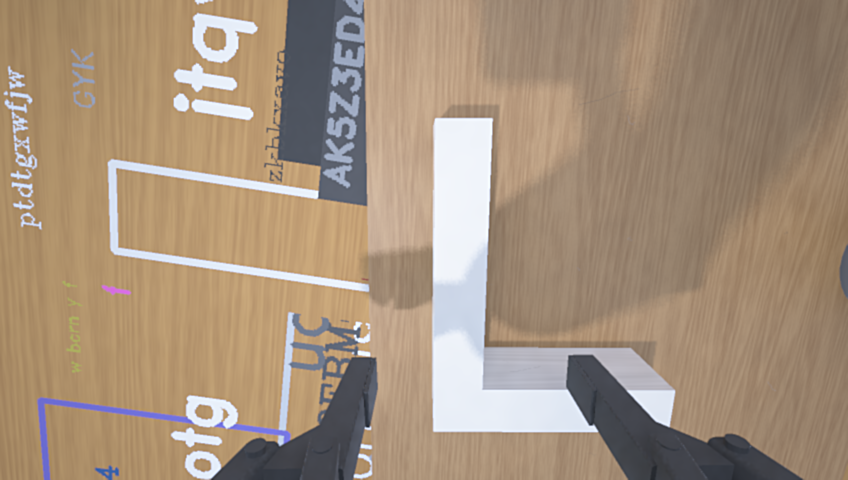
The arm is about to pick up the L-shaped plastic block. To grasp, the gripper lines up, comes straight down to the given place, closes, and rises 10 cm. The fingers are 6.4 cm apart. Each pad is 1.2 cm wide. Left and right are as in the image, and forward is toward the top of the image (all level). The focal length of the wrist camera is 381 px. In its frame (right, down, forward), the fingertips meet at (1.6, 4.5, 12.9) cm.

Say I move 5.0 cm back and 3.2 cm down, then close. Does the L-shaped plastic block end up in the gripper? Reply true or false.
false

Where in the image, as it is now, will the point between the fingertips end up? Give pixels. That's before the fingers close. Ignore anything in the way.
(461, 431)
